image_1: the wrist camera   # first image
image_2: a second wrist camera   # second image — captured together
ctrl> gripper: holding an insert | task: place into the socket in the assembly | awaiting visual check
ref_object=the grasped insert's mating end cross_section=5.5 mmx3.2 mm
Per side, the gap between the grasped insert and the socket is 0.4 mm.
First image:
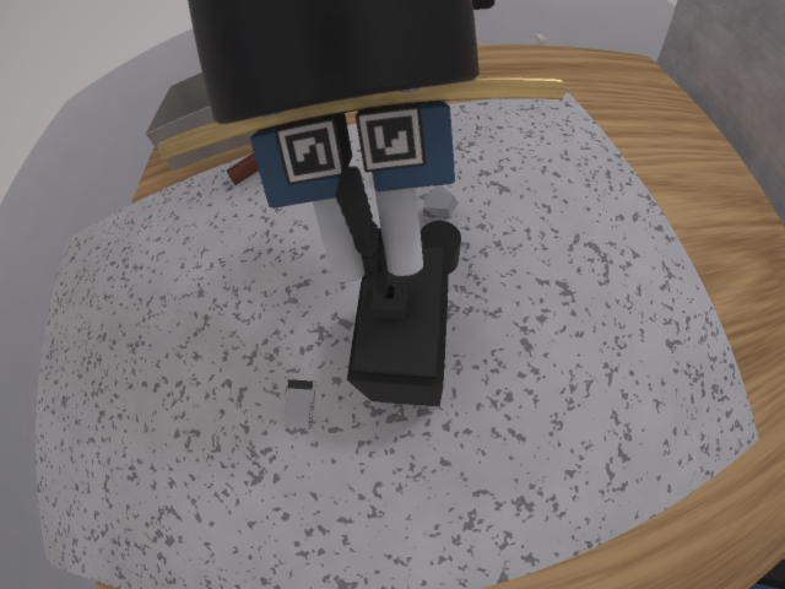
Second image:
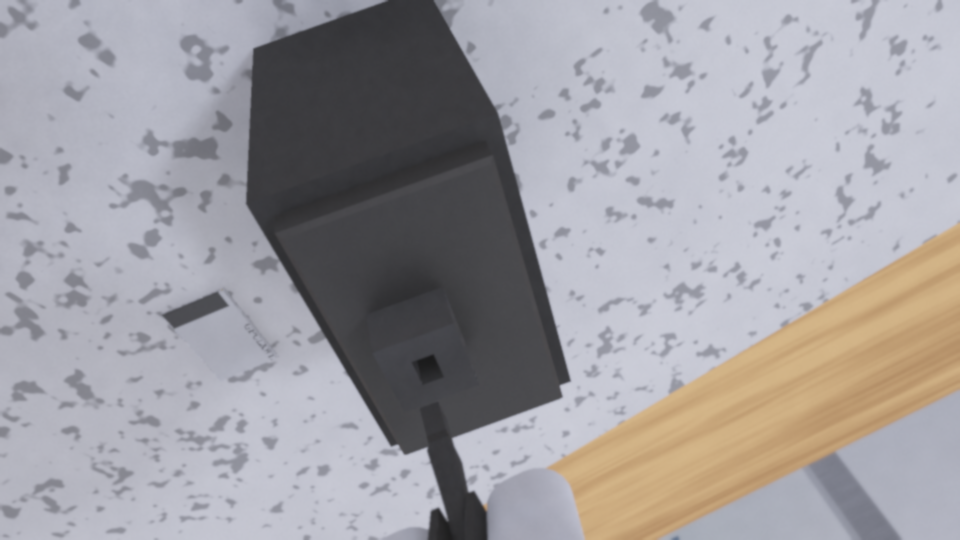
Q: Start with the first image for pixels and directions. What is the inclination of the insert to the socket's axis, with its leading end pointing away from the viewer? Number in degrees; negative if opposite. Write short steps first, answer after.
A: If it were straight, the insert would be seen about 27° from end-on
It's seen about 23° from end-on
Its rear end leans 27 - 23 = 4° toward the viewer, so its leading end points away from the viewer
So: 4
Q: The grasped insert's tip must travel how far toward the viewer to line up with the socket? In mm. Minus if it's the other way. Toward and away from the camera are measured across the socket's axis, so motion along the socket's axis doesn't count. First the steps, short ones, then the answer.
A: The first image: leading end at x=383, y=288, socket at x=389, y=292
The second image: leading end at x=433, y=413, socket at x=428, y=369
Let g be the gap along the axis, d the offset away from the first image's camera, and s the offset to the right in the first image
s ≈ -1.9 mm
In the first image it looks 1.8 mm out along the axis: 0.45 g + 0.89 d + 0.01 s = 1.8
In the second image it looks 7.1 mm out along the axis: 0.73 g - 0.6 d - 0.32 s = 7.1
Solving: g = 7.5 mm, d = -1.7 mm
So: -1.7
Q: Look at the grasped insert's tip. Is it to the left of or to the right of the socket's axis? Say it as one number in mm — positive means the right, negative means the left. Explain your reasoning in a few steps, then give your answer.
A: Leading end at x=383, y=288, socket at x=389, y=292
Gap along the axis ≈ 7.6 mm
Pushed straight in, it lands at x=386, y=296
Its miss has a component of 4.3 px to the left
Scale that way ≈ 2.34 px/mm
Offset = 4.3 / 2.34 = 1.8 mm
So: -1.8
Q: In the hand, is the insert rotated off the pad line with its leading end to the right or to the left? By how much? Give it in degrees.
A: 0 degrees
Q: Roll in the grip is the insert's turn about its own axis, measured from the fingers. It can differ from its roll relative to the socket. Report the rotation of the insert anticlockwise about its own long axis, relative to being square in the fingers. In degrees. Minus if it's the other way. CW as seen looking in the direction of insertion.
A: -10
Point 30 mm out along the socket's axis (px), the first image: x=379, y=255
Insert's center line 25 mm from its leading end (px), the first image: x=374, y=262
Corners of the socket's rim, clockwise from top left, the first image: x=385, y=285, x=394, y=285, x=393, y=298, x=383, y=298
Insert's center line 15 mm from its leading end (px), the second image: x=454, y=493
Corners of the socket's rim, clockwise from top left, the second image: x=411, y=362, x=433, y=353, x=444, y=377, x=422, y=385
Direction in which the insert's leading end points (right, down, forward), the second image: [-0.26, -0.66, 0.71]
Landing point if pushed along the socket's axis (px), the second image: x=425, y=380
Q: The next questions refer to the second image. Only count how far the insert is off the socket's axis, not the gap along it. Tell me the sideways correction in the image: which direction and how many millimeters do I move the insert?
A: Right, 0.8 mm
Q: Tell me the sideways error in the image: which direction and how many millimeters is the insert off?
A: Left, 0.8 mm
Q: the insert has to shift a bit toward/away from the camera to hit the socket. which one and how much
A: toward, 2.4 mm
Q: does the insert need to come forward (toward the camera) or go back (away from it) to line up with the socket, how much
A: forward, 2.4 mm
